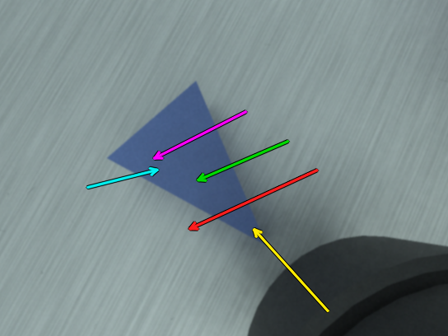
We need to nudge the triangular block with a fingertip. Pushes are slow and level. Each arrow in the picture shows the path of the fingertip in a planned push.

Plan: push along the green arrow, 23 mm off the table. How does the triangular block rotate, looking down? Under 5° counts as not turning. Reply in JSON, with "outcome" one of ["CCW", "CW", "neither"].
{"outcome": "CW"}

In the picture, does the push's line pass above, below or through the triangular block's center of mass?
Below it

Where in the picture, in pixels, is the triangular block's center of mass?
(195, 165)

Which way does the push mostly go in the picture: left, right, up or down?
left

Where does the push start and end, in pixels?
From (287, 141) to (198, 180)
